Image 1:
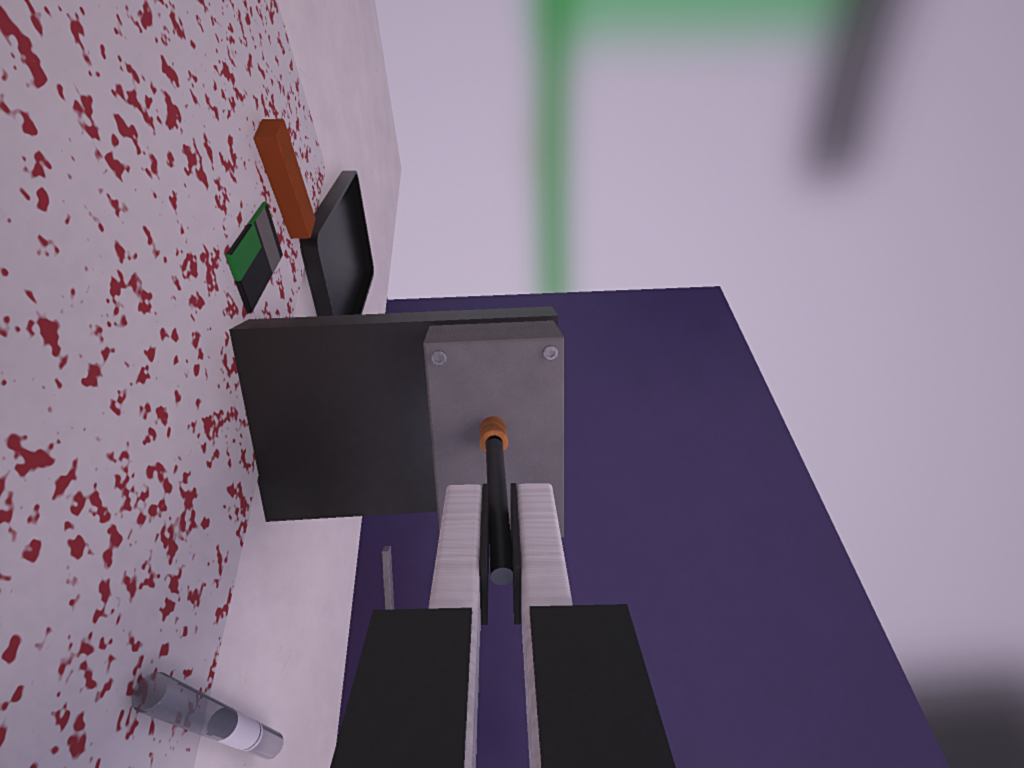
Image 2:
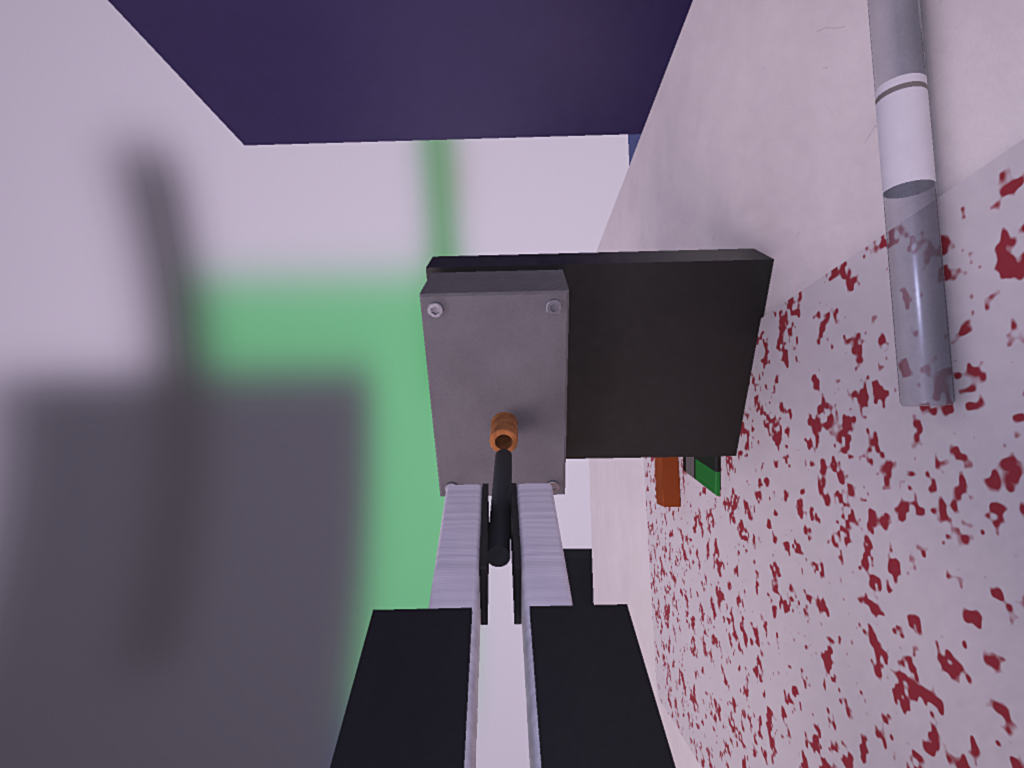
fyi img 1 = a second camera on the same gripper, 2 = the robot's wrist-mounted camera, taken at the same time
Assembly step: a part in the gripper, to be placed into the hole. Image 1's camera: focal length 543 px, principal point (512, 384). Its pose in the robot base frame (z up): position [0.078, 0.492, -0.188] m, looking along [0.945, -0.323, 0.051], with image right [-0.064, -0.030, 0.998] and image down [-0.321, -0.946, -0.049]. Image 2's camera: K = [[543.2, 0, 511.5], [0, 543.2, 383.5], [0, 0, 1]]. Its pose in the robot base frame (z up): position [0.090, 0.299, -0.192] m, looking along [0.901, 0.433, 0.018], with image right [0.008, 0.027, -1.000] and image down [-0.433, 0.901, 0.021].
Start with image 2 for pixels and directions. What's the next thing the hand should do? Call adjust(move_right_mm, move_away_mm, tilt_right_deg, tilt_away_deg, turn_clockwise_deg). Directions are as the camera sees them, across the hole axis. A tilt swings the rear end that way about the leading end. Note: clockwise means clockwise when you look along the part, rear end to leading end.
adjust(-0.2, -2.0, 0, 9, 0)
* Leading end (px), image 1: (494, 445)
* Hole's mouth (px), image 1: (494, 443)
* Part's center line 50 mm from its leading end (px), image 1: (500, 546)
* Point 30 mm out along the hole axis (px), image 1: (497, 483)
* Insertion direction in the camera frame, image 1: [-0.06, -0.32, 0.95]
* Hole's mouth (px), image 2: (503, 442)
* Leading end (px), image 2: (503, 456)
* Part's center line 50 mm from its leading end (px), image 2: (499, 533)
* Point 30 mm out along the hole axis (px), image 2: (501, 491)
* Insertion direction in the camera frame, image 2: [0.01, -0.43, 0.90]
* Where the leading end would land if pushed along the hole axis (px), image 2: (504, 446)
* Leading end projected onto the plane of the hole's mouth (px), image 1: (493, 438)
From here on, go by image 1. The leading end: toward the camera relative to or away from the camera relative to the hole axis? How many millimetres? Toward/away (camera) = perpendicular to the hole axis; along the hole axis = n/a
Toward, 2 mm
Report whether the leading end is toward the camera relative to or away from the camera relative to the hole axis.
Toward
